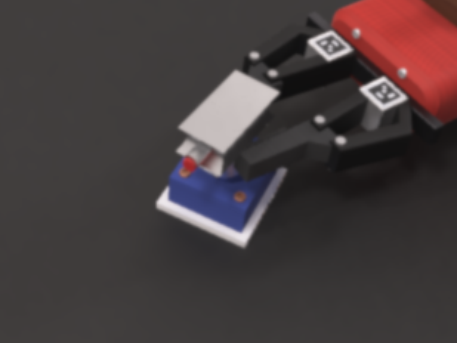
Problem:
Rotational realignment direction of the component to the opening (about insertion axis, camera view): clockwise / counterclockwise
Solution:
counterclockwise
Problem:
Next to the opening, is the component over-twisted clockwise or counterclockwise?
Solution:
clockwise
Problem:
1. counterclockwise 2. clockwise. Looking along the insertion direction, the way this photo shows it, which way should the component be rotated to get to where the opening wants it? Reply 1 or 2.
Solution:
1
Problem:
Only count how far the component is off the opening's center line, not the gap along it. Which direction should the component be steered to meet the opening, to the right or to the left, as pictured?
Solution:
It should be steered to the right.
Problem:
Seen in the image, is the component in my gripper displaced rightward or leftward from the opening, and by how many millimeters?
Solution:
Leftward, 3 mm
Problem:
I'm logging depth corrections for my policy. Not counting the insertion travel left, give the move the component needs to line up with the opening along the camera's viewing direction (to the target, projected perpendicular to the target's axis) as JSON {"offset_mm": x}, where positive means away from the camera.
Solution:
{"offset_mm": 6}
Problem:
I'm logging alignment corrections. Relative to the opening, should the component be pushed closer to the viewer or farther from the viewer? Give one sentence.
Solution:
It should be pushed farther from the viewer.
